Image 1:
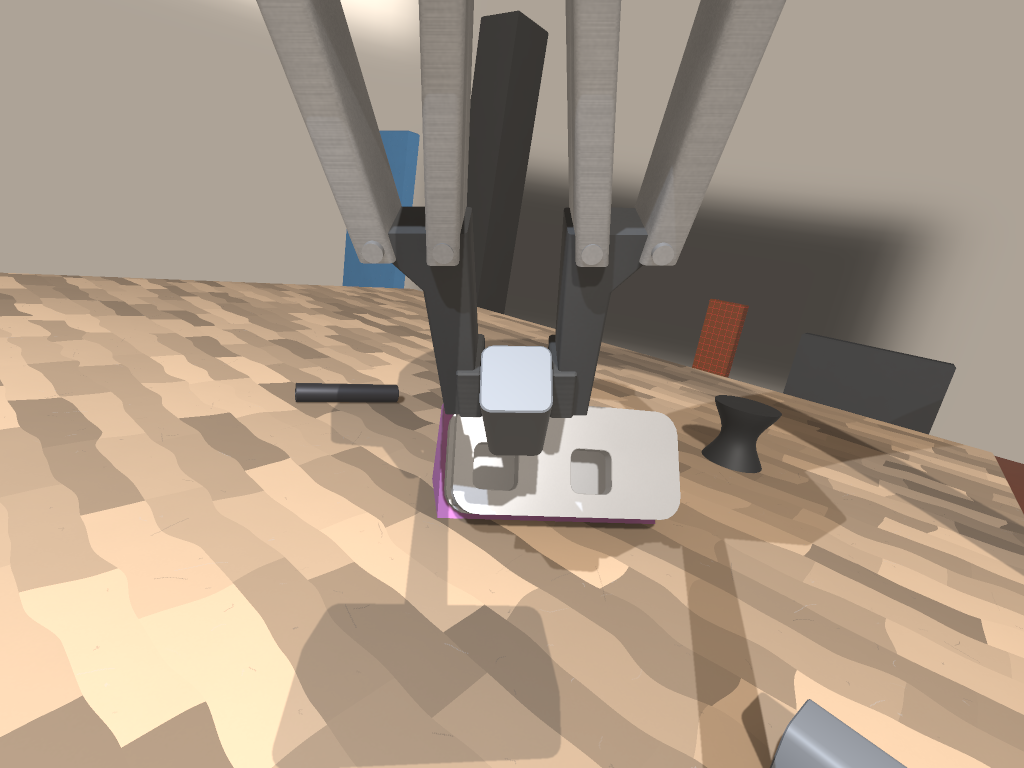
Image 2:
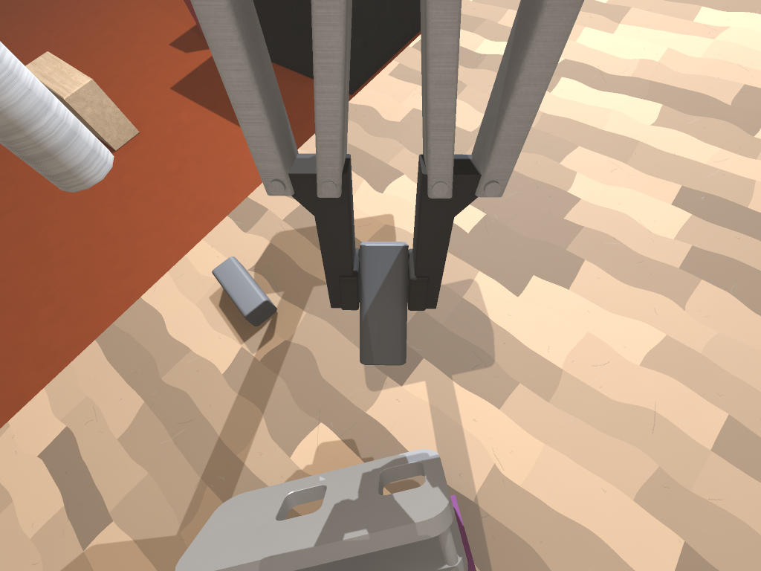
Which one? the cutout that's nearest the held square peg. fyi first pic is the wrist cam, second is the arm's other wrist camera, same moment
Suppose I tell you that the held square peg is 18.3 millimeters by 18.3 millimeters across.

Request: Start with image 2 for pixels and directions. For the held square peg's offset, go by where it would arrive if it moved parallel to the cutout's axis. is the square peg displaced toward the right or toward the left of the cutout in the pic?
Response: toward the right

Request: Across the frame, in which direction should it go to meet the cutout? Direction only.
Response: left

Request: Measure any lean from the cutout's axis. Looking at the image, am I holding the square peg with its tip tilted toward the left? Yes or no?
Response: Yes

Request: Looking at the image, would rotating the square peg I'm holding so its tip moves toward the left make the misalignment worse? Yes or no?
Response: Yes

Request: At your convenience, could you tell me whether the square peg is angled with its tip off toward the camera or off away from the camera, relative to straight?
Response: Away

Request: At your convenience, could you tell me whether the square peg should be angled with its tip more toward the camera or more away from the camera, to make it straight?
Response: Toward

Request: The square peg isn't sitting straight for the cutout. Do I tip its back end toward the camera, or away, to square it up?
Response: Away

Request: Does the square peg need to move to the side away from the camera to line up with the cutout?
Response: Yes

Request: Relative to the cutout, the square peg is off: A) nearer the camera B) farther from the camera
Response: A

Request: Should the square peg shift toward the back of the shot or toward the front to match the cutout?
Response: Toward the back
